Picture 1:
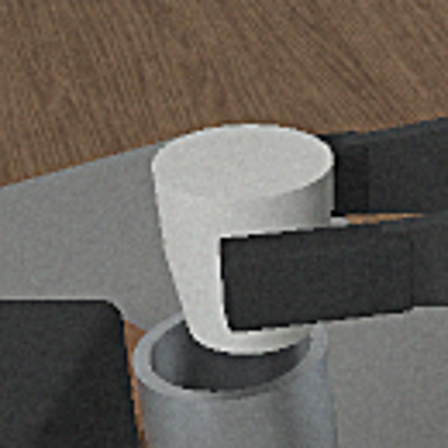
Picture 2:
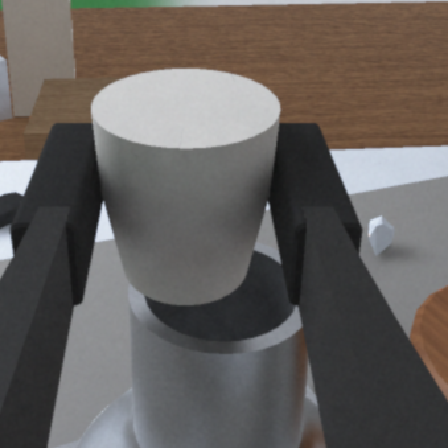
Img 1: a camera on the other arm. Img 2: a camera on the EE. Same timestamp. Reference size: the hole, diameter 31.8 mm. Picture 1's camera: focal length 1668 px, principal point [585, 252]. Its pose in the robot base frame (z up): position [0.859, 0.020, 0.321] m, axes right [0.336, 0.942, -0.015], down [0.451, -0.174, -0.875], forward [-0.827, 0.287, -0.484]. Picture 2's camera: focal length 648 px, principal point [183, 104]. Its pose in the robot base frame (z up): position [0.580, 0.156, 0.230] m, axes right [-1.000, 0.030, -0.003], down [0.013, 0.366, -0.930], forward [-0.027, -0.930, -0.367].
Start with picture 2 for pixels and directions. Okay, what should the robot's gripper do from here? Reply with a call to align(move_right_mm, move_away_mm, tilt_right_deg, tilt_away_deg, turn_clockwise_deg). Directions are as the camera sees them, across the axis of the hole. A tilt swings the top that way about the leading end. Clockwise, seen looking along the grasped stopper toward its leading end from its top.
align(7.1, 4.7, 0, 3, 0)
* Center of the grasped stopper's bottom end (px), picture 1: [253, 320]
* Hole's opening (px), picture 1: [230, 347]
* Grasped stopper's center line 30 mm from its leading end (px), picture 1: [244, 180]
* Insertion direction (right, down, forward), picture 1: [0.01, 0.88, 0.48]
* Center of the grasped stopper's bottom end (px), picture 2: [185, 261]
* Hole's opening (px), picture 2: [220, 287]
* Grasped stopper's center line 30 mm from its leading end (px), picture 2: [185, 124]
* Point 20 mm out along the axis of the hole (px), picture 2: [222, 203]
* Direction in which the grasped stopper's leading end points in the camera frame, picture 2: [0.00, 0.91, 0.42]
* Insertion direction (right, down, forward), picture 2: [0.00, 0.93, 0.37]
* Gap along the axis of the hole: 9.5 mm
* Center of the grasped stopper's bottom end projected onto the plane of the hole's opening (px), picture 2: [185, 301]
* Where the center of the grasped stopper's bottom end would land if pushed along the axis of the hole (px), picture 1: [258, 362]
